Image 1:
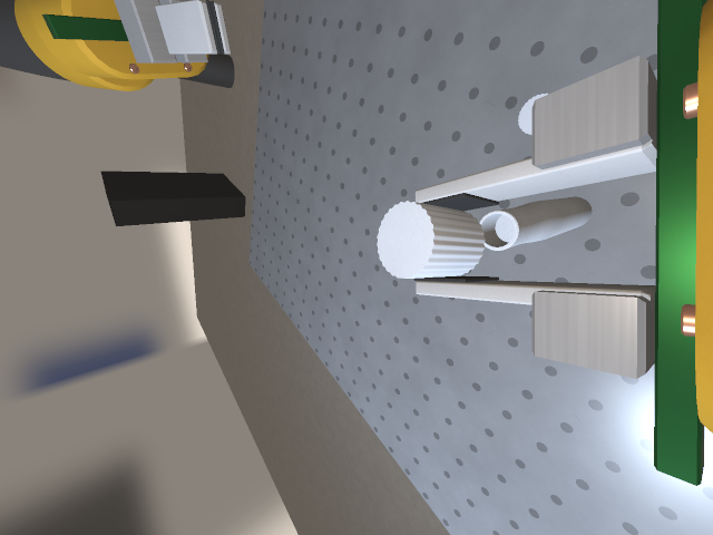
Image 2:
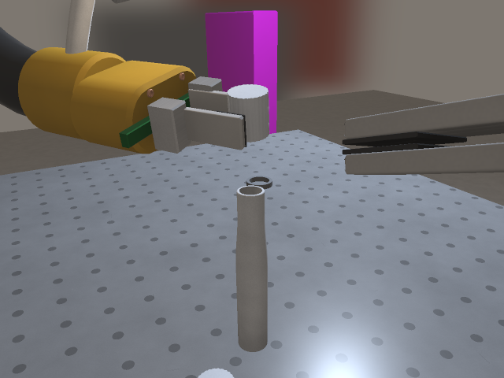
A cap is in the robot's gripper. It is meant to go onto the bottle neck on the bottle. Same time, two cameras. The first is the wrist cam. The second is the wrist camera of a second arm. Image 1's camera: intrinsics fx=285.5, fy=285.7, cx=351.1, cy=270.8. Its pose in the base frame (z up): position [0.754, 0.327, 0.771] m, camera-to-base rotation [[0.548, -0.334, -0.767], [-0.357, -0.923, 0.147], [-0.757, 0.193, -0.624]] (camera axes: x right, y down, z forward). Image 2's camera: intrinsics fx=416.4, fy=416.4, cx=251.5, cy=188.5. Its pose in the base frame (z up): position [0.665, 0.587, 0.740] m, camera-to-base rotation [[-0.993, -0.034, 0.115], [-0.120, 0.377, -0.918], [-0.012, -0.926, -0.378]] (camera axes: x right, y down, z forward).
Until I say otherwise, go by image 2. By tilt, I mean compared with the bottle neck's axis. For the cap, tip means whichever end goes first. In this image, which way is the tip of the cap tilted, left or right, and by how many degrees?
Right, 2 degrees
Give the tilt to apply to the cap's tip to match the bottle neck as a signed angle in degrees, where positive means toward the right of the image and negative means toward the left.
-2°
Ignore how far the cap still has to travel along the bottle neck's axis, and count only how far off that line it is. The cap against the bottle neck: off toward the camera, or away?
away
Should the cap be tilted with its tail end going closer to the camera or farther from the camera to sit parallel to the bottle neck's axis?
Farther
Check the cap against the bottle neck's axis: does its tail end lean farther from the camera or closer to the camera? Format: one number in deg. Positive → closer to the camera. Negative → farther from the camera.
+10
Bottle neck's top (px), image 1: [496, 230]
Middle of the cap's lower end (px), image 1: [453, 243]
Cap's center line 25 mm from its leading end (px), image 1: [407, 240]
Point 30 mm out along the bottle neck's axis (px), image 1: [462, 238]
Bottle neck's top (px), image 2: [250, 190]
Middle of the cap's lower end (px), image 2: [249, 133]
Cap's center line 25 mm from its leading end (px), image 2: [247, 94]
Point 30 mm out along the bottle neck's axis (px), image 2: [250, 146]
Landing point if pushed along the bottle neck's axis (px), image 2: [250, 189]
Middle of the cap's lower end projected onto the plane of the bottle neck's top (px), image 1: [497, 232]
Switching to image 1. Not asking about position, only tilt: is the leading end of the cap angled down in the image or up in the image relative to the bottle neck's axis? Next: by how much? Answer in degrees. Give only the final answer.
Down, 10 degrees
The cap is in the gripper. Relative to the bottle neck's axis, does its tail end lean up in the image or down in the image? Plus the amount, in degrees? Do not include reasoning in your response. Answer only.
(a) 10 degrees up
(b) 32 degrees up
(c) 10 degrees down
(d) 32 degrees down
a
